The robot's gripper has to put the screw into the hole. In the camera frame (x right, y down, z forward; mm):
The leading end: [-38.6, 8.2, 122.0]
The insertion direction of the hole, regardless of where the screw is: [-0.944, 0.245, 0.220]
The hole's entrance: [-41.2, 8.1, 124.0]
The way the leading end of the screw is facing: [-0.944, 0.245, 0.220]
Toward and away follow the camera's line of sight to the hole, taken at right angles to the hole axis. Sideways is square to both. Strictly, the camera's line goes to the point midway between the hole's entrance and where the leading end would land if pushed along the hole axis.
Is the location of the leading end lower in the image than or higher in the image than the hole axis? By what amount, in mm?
Lower, 0.7 mm

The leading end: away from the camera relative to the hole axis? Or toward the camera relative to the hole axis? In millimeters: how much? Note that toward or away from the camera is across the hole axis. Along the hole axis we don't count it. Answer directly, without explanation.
Toward, 1.4 mm

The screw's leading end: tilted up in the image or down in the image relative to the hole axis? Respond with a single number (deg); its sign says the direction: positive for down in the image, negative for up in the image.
0
